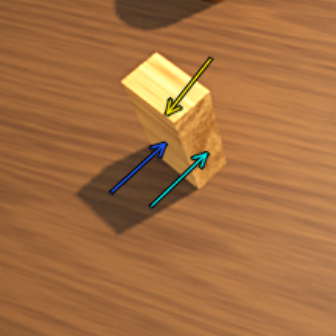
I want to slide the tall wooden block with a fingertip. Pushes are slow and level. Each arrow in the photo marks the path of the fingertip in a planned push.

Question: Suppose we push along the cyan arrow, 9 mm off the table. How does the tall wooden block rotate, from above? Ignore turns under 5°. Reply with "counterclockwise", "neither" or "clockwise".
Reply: counterclockwise
